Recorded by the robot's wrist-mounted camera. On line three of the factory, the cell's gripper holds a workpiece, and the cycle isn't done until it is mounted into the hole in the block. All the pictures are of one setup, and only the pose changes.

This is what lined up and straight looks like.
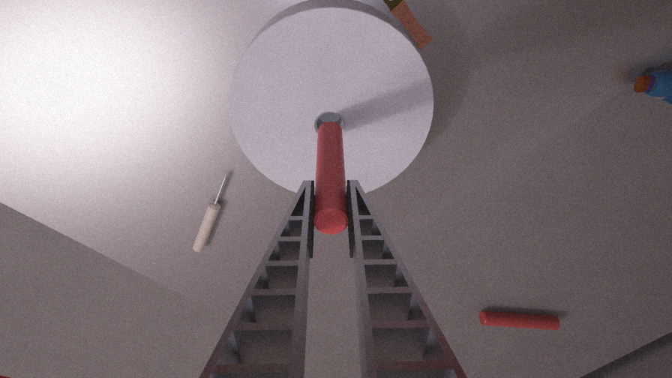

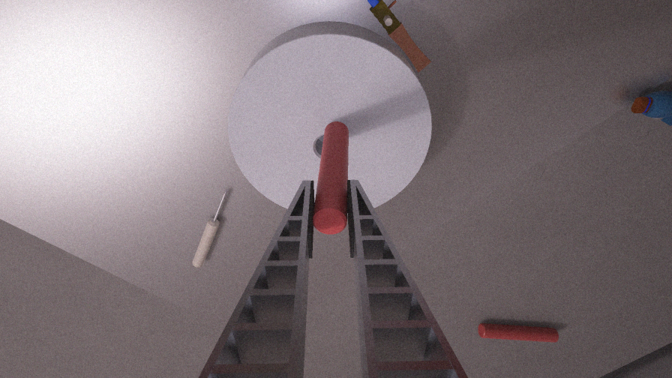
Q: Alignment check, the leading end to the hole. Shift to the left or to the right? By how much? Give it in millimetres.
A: 5 mm left

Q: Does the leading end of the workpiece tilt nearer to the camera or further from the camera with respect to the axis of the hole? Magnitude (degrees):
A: 0 deg

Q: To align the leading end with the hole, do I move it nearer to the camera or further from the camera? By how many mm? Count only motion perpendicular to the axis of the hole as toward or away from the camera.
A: 12 mm further
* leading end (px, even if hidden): [336, 131]
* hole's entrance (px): [328, 147]
